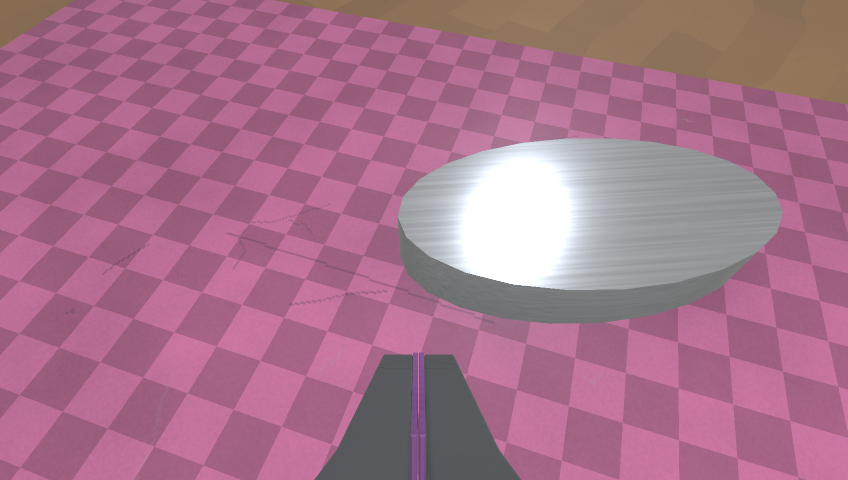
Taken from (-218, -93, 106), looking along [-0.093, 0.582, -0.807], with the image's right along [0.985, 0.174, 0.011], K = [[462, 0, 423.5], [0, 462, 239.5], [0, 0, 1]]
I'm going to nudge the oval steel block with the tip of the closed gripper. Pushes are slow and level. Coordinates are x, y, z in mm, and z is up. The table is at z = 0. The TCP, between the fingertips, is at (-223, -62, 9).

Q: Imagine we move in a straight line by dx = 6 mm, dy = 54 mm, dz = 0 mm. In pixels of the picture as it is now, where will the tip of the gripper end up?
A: (474, 202)

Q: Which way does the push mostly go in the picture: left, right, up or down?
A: up

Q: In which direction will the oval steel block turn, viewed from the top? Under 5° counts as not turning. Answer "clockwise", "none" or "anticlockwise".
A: clockwise

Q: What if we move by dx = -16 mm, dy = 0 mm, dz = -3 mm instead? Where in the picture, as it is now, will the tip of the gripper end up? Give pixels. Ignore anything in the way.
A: (345, 382)

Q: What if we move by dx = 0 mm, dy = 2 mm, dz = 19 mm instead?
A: (421, 342)
